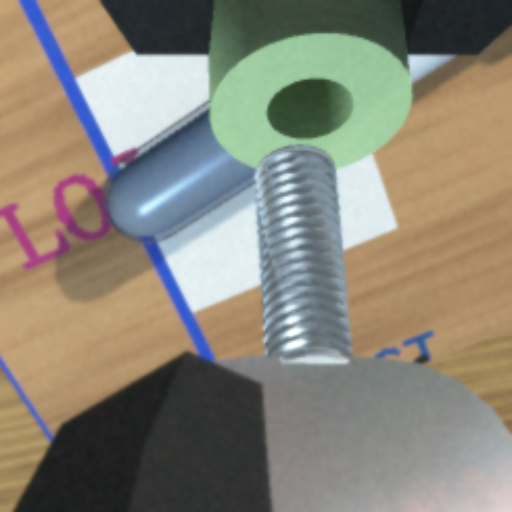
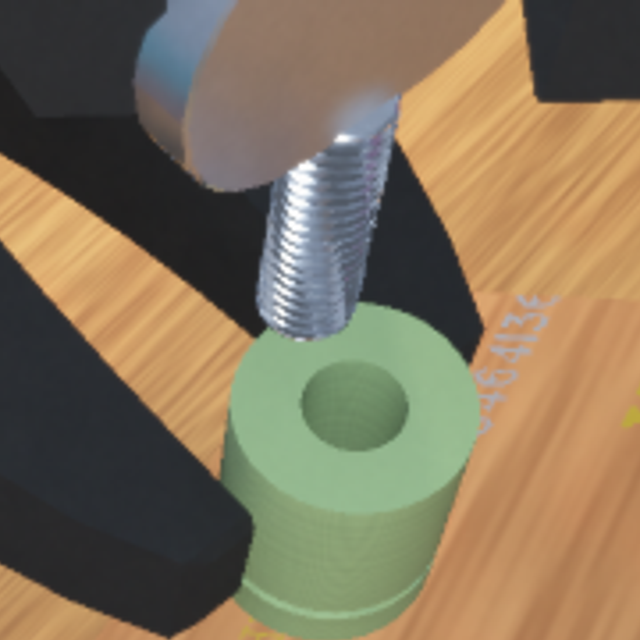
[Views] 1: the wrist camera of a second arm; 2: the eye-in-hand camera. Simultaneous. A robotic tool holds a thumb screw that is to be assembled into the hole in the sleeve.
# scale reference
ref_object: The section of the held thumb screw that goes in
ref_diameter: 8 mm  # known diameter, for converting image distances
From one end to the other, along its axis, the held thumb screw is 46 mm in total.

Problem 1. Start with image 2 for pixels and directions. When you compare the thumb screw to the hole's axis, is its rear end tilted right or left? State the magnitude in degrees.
0°

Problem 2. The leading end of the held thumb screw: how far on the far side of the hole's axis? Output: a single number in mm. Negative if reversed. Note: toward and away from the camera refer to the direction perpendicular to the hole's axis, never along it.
0

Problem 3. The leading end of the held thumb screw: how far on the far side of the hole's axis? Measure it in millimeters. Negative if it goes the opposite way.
0
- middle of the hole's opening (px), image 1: (309, 109)
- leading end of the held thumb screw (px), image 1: (294, 169)
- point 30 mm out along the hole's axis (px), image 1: (330, 358)
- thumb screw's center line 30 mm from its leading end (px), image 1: (315, 447)
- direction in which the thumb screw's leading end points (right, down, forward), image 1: [0.00, -0.92, 0.40]
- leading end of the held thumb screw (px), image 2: (306, 302)
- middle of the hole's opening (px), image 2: (354, 405)
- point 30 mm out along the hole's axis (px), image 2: (413, 160)
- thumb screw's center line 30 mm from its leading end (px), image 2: (359, 15)
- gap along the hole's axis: 12 mm
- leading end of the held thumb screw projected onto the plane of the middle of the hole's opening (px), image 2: (290, 389)
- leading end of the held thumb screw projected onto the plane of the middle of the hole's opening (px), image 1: (287, 76)

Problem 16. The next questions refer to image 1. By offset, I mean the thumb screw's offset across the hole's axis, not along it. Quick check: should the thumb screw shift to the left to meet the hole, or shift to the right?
It should shift to the right.

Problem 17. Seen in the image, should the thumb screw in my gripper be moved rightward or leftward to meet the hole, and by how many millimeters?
Rightward, 2 mm

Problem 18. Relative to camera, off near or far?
Near
